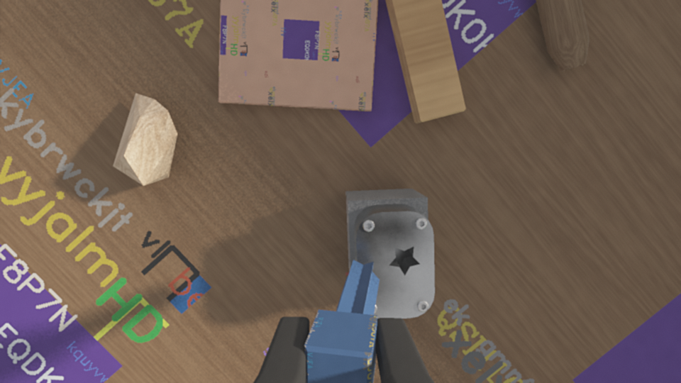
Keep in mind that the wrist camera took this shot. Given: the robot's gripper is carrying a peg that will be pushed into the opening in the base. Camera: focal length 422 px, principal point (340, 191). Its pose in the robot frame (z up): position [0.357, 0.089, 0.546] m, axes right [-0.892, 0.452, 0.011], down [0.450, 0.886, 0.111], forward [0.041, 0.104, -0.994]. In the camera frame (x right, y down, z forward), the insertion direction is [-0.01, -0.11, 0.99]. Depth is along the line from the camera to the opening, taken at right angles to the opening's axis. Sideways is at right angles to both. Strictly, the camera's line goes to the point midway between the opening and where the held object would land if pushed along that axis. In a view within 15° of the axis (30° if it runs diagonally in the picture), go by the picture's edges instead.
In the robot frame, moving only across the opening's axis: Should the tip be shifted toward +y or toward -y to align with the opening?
+y

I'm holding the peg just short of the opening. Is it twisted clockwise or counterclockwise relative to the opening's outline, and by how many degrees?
Clockwise, 3 degrees.

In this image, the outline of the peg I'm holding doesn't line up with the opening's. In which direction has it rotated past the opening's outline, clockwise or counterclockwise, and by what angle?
Clockwise, 3°.

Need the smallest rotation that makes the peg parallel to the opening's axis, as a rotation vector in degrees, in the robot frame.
[4, -13, 0]

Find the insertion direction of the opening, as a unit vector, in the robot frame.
[0.00, 0.00, -1.00]

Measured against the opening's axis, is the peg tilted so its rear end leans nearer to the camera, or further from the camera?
Further

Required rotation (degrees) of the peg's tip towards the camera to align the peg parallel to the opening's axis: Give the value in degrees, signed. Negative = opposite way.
-5

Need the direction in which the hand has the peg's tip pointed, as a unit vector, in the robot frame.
[-0.23, -0.06, -0.97]

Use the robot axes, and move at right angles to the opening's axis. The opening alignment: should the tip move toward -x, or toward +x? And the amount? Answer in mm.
-x, 17.6 mm

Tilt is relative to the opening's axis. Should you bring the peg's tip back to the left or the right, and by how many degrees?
The left, 13°

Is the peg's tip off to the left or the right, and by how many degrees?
The right, 13°
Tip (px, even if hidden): (363, 272)
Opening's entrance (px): (404, 259)
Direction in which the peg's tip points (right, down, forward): [0.16, -0.27, 0.95]
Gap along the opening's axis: 12.4 mm
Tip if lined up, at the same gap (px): (409, 268)
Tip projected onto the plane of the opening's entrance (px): (361, 264)
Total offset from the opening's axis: 18.8 mm
